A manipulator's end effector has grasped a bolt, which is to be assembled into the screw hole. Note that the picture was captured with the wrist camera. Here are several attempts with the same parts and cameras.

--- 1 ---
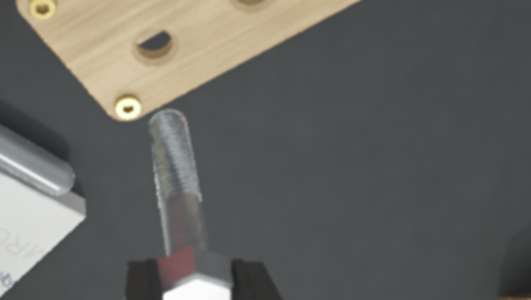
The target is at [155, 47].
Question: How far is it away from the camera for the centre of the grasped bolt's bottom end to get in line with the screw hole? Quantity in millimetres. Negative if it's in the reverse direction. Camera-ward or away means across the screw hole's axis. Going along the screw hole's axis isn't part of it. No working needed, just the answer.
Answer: 0
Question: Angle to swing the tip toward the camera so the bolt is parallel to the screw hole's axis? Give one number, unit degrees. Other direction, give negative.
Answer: 0
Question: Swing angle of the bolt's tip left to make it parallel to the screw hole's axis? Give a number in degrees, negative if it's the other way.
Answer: 0
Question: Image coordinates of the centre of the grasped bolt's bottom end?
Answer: [167, 123]

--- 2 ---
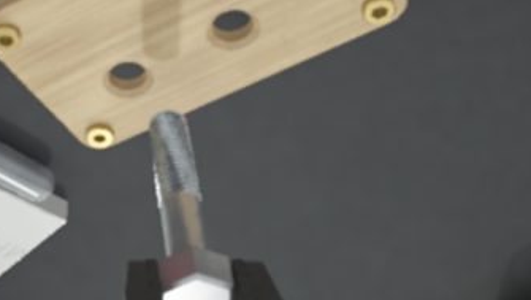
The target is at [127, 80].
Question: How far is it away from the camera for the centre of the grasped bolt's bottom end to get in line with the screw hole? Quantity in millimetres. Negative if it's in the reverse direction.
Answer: -2
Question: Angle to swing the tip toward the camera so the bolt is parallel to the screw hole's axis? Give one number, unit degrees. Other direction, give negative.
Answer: 5
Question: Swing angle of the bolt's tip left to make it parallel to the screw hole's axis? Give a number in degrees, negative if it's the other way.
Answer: -3
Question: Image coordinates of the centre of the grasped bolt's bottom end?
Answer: [167, 123]

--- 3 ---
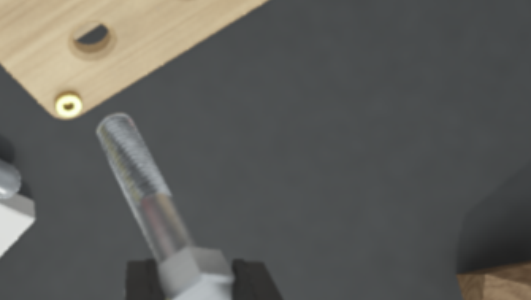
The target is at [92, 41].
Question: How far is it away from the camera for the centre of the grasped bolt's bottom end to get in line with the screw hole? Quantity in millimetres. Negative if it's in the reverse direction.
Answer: -6
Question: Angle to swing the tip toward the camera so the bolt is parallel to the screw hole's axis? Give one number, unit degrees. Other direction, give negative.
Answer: -2
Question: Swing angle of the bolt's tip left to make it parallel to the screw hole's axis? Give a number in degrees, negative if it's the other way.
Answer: -10
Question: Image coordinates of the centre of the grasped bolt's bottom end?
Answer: [114, 127]

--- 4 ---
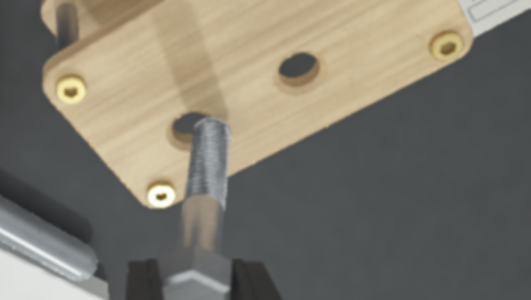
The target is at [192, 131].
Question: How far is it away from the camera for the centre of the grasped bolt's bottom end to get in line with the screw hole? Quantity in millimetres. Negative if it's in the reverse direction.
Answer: 0
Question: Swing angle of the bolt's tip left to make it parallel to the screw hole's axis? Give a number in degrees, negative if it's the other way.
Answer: 12
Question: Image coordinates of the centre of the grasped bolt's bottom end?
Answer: [212, 131]

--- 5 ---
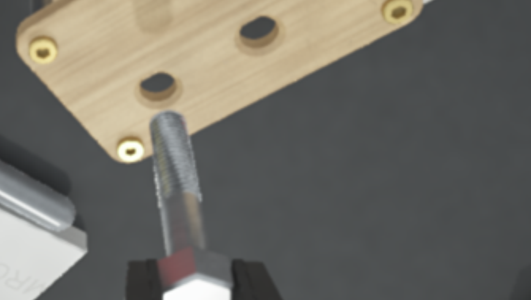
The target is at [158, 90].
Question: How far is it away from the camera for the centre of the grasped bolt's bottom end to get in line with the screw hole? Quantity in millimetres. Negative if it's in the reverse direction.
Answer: 4
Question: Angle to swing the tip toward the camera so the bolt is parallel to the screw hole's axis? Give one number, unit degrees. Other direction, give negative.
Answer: 0
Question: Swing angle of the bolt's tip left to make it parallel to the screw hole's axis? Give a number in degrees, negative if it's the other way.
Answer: 0
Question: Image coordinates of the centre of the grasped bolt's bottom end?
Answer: [167, 123]

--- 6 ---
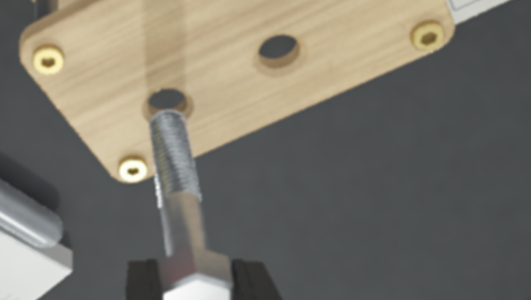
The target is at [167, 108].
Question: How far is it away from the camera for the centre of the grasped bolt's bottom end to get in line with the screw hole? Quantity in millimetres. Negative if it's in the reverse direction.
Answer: -2
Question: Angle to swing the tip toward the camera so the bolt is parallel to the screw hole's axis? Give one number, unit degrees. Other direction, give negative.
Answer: 0
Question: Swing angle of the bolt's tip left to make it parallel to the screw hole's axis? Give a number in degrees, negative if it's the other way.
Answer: 0
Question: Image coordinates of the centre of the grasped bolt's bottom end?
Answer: [167, 123]

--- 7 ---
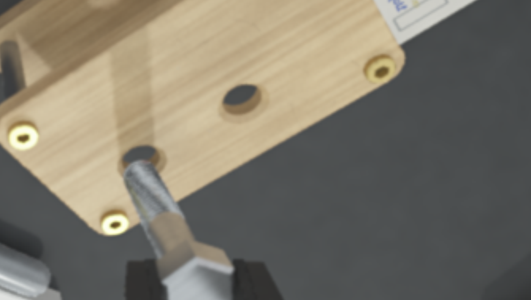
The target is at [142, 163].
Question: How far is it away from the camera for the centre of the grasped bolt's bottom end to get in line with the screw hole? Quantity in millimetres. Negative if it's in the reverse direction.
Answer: -2
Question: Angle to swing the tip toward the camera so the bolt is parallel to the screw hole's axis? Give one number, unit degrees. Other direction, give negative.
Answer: 18
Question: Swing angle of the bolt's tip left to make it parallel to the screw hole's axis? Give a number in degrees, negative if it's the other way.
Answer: -5
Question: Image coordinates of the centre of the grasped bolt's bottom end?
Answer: [140, 176]

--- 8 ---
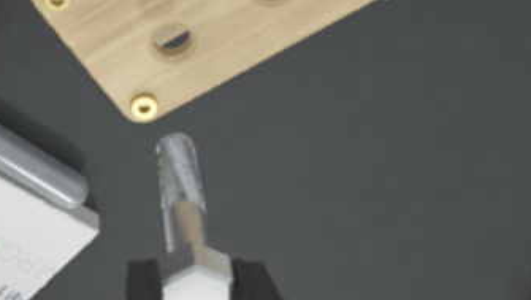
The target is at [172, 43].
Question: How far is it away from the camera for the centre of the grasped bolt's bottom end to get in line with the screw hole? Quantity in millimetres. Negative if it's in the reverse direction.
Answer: -12
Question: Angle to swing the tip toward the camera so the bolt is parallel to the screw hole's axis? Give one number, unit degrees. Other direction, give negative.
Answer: 6
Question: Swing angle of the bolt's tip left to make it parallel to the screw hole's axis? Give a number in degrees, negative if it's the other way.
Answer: 1
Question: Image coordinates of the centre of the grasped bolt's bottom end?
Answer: [175, 148]
